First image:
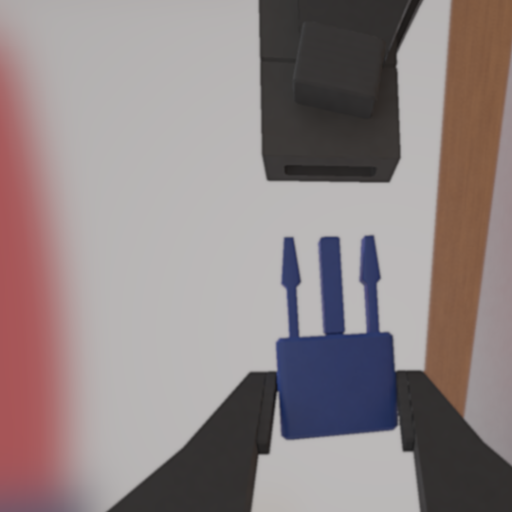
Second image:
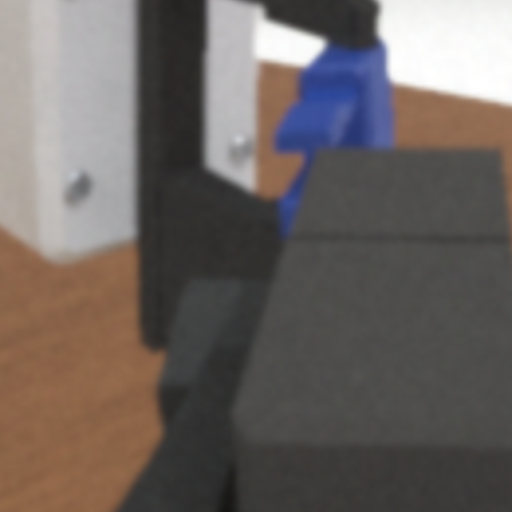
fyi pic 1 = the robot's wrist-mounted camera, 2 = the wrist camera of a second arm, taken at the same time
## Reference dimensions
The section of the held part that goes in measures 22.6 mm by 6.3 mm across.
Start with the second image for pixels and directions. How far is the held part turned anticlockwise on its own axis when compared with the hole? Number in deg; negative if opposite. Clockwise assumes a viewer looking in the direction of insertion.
-3
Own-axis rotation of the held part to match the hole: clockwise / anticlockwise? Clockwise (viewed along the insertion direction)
Anticlockwise
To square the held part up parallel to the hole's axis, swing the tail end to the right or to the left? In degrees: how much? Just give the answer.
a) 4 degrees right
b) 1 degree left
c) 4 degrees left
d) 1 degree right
c
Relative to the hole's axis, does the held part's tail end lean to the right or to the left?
Right
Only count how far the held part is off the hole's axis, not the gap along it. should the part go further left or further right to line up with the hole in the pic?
further right
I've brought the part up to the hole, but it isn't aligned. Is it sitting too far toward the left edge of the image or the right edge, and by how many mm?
The left edge, 11.9 mm
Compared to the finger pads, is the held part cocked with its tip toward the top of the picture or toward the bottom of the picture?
Up
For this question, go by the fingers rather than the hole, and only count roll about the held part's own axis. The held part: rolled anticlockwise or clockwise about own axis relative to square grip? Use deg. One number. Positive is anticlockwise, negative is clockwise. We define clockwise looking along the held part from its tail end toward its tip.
-7
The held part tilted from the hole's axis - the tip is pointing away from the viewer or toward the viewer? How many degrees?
1 degree toward
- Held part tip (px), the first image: [328, 238]
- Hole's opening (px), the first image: [330, 171]
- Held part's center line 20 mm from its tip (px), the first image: [333, 325]
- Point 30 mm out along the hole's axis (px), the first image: [334, 288]
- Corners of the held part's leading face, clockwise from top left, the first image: [283, 236], [374, 234], [369, 239], [283, 241]
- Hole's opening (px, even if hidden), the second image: [409, 311]
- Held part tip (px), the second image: [307, 221]
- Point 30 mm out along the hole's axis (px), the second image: [417, 207]
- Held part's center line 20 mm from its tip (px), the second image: [335, 171]
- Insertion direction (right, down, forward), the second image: [-0.01, 0.45, -0.89]
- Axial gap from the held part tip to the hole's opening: 20.3 mm
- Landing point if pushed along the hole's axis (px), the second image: [286, 294]
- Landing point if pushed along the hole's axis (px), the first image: [326, 151]
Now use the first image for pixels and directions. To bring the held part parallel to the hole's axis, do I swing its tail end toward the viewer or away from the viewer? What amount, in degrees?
4 degrees toward
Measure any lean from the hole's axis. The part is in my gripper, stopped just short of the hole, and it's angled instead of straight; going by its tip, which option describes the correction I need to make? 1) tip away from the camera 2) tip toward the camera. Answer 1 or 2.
1
